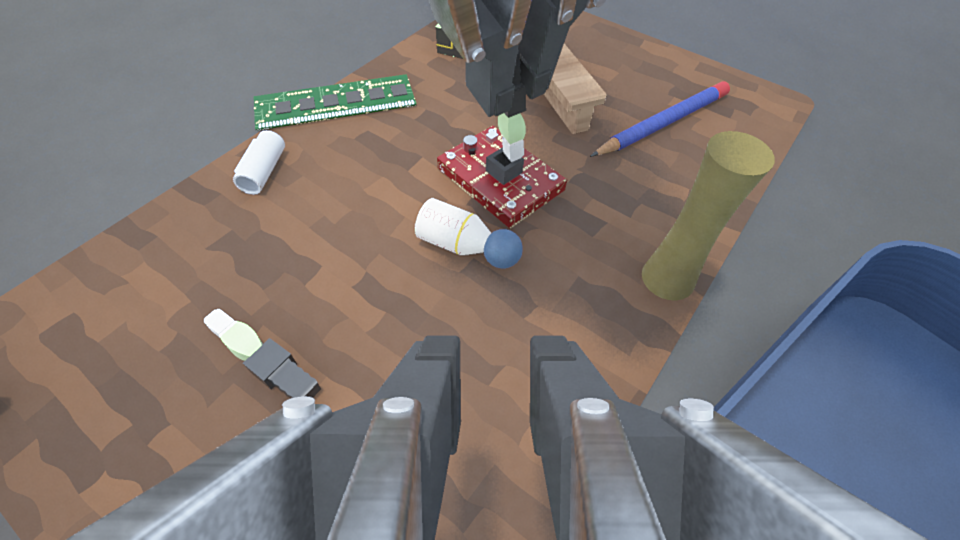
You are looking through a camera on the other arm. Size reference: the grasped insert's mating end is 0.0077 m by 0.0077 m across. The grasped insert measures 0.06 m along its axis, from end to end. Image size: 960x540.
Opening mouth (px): (505, 158)
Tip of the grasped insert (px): (513, 156)
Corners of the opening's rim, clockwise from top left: (493, 157), (505, 149), (517, 158), (504, 166)
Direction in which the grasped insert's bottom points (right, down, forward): [0.11, 0.58, 0.81]
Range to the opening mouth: 26.4 cm
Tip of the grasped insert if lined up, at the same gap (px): (505, 156)
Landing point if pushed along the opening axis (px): (513, 158)
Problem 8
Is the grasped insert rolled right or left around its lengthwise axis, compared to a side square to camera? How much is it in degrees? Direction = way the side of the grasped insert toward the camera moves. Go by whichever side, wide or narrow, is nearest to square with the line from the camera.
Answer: Right, 25.1 degrees
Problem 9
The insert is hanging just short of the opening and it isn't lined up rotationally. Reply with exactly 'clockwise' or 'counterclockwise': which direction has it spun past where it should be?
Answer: clockwise
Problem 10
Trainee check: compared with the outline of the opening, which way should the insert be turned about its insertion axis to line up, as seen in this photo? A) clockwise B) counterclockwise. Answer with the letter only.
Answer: B
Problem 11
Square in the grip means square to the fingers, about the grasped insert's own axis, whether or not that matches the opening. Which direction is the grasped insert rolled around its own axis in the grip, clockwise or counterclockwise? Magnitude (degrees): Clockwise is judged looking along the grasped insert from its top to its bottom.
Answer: Clockwise, 5.3 degrees
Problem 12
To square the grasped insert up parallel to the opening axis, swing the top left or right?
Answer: Right
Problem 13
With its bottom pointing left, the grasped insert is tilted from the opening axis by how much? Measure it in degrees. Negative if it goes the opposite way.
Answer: -7.6
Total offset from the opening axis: 4.4 mm
